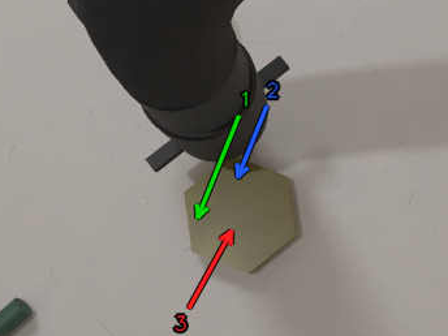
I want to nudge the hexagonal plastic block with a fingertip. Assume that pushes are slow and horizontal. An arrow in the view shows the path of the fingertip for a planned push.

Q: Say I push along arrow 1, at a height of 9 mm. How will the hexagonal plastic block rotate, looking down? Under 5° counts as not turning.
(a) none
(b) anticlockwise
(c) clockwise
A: b
